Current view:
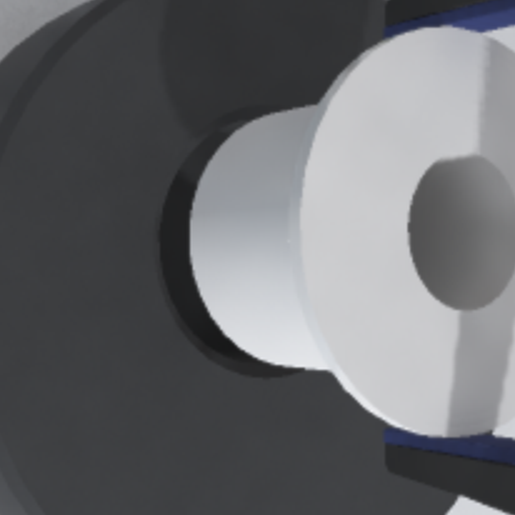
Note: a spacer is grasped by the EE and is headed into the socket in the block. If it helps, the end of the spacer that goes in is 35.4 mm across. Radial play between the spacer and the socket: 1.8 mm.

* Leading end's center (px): (299, 238)
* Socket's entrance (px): (274, 241)
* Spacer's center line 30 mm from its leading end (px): (450, 231)
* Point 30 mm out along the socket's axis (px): (401, 240)
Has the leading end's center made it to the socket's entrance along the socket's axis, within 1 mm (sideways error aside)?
No
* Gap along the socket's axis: 18.4 mm
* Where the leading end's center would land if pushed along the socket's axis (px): (228, 239)
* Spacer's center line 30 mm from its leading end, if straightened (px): (450, 237)
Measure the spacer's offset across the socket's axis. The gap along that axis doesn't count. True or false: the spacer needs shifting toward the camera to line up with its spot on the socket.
False
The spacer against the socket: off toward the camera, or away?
toward the camera
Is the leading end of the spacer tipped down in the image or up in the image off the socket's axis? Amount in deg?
Down, 1°
